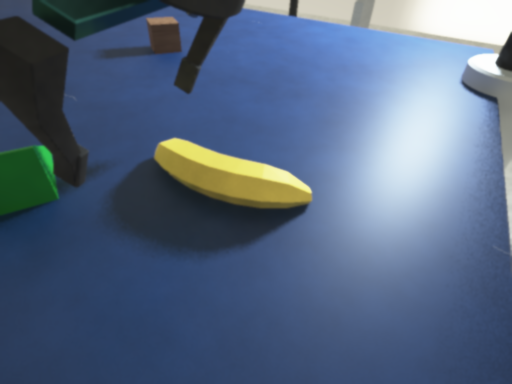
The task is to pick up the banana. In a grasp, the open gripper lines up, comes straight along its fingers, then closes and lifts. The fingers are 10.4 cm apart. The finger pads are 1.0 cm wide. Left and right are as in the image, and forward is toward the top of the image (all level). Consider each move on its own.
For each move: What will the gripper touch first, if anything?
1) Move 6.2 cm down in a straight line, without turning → The table
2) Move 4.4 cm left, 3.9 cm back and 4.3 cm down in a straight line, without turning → The table
